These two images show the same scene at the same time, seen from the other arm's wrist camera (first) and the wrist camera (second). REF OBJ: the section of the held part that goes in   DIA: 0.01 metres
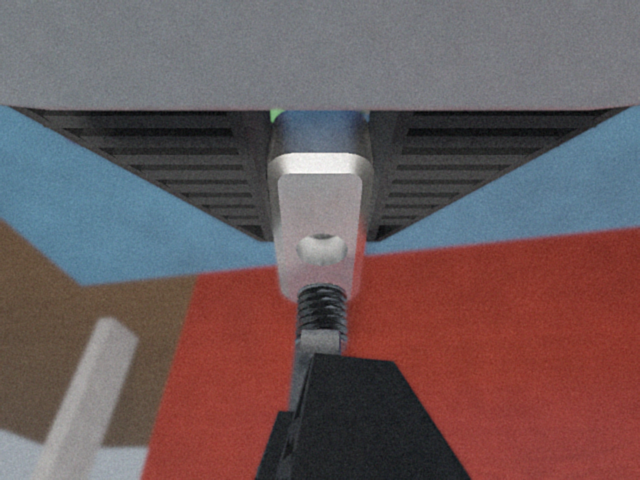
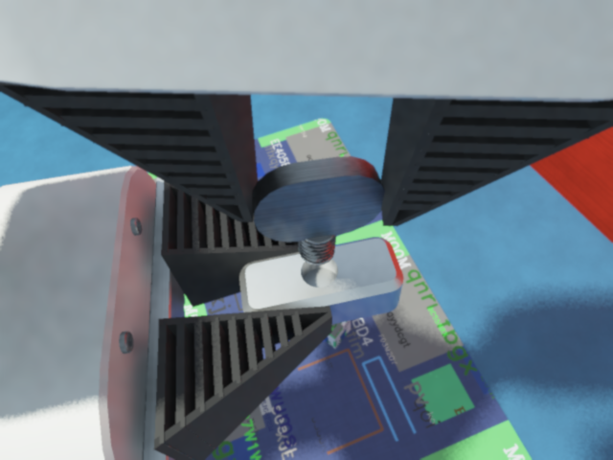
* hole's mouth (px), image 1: [322, 250]
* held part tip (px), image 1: [322, 293]
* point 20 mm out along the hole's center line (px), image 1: [322, 337]
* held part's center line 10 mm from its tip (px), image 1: [321, 343]
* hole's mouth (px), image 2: [319, 270]
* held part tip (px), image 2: [316, 250]
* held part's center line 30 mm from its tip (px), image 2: [319, 172]
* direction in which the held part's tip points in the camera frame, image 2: [0.00, 0.58, 0.81]
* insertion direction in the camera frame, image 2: [0.09, 0.59, 0.81]
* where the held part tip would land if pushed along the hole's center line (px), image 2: [319, 270]
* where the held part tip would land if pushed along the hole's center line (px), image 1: [322, 250]
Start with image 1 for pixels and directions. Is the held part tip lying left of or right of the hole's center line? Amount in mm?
0.0 mm
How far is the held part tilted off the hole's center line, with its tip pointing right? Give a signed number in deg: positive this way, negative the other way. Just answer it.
1
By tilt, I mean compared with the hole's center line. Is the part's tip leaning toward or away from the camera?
It's leaning toward the camera.
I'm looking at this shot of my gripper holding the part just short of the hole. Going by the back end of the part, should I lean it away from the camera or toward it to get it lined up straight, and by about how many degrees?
Toward the camera, 5°
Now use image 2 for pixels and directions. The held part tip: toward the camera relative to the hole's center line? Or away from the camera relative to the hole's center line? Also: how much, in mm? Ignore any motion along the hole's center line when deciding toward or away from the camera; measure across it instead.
0.0 mm
